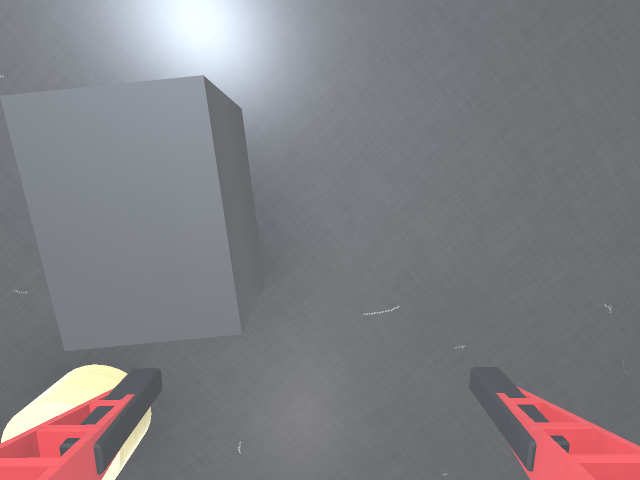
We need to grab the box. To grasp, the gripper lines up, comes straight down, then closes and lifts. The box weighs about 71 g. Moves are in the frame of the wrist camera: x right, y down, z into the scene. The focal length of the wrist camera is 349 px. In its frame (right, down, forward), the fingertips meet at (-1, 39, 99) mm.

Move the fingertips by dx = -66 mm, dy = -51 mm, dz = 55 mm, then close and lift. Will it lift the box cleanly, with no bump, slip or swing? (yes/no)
yes
